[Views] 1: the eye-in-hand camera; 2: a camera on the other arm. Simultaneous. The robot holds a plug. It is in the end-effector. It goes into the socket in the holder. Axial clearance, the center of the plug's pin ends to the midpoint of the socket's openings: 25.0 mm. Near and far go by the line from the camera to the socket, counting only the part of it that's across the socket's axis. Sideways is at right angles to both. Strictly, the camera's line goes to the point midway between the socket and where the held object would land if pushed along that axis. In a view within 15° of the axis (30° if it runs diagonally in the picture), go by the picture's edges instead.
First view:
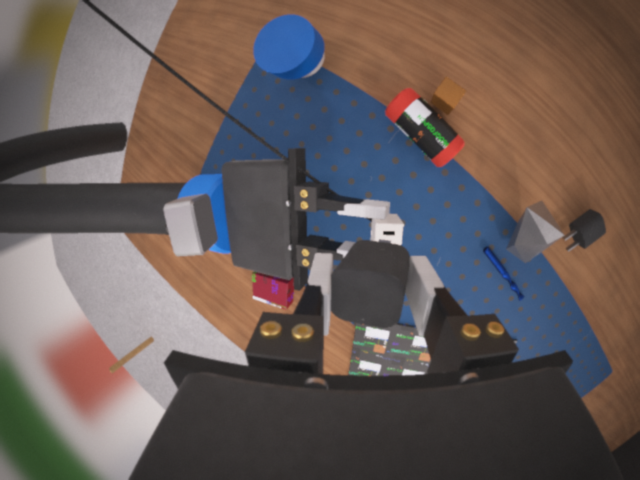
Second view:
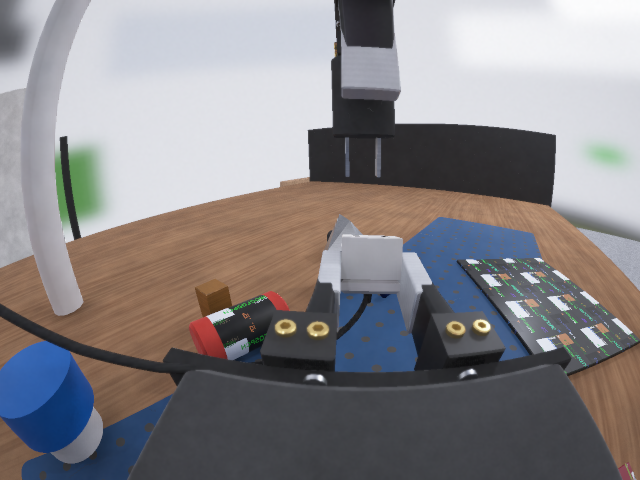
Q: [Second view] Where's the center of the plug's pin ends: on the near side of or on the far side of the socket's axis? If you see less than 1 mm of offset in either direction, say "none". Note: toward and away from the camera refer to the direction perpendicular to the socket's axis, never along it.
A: Near side
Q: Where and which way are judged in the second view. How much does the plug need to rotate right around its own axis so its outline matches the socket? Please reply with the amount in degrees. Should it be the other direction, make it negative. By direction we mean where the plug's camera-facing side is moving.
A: 0.0
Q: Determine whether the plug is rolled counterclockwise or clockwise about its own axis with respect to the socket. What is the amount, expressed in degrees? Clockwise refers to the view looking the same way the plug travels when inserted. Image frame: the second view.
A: 0.0 degrees
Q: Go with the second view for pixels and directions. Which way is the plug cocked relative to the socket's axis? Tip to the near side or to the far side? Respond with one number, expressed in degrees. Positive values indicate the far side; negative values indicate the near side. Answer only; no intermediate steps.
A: 16.2
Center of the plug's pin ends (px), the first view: (384, 252)
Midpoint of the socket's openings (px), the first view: (388, 242)
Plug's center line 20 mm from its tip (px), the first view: (377, 268)
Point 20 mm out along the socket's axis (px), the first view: (393, 256)
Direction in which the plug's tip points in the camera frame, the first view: [0.37, -0.32, 0.87]
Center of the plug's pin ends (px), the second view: (362, 176)
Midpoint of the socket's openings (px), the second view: (370, 236)
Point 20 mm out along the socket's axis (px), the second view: (371, 190)
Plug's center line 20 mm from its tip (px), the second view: (362, 128)
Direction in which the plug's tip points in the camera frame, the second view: [0.02, 0.94, 0.34]
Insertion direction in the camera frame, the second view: [-0.02, 1.00, 0.07]
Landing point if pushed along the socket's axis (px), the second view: (361, 236)
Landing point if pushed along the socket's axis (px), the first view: (378, 235)
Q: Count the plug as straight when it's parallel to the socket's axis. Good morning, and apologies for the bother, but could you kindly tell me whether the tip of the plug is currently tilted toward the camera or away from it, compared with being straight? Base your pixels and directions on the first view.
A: Away
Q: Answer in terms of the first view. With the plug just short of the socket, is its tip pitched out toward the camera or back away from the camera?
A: Back away from the camera
